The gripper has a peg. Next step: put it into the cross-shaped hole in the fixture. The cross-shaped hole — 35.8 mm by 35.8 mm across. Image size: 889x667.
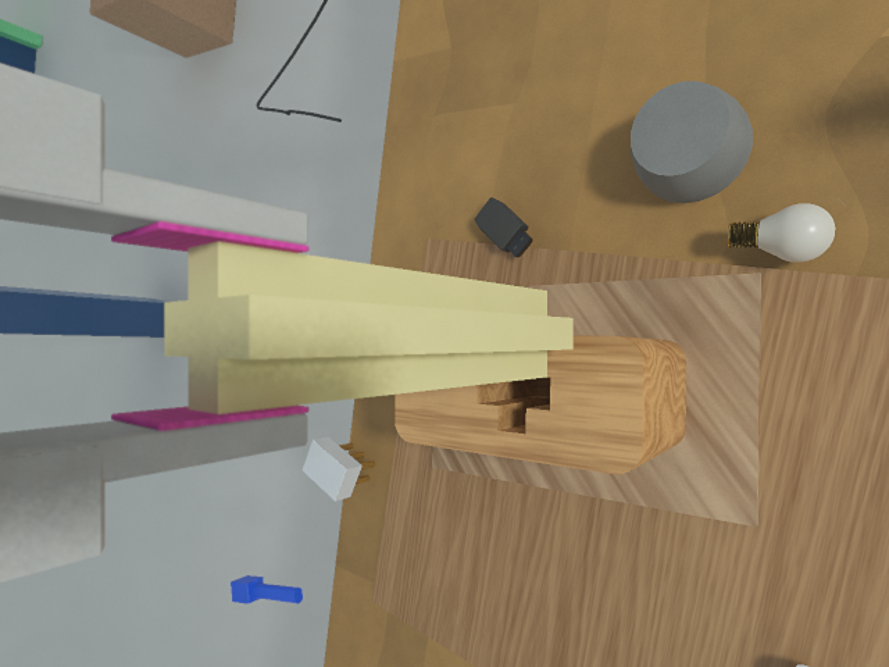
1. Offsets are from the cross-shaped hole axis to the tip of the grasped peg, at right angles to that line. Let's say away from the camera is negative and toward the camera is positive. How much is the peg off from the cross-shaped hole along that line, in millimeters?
+17 mm
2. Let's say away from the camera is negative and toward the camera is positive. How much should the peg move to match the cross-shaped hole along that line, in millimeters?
-17 mm
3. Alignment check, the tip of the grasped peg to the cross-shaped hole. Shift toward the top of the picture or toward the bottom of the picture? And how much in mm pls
23 mm down
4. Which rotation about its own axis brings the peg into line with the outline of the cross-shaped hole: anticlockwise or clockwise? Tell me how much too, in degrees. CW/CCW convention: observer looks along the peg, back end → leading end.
0°
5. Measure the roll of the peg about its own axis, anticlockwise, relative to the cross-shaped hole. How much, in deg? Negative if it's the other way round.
0
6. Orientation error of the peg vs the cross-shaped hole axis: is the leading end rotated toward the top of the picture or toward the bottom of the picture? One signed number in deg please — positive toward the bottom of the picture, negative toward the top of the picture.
-1
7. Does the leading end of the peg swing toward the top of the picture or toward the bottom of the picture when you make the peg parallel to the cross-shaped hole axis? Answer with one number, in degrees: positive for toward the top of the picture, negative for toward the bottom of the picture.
-1
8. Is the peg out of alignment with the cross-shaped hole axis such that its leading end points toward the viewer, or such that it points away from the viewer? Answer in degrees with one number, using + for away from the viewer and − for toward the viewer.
-3
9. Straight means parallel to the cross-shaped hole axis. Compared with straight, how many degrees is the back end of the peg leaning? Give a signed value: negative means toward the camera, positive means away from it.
+3°
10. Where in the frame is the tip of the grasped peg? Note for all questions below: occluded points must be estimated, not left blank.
(533, 334)
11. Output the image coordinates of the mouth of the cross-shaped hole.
(512, 391)
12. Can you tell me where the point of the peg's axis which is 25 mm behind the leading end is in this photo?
(499, 333)
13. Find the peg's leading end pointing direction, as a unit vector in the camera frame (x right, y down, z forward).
[0.62, 0.00, 0.78]
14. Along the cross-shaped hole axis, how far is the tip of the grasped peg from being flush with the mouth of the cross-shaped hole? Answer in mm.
12 mm
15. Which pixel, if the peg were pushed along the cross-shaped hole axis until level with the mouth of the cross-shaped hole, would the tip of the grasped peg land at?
(546, 334)
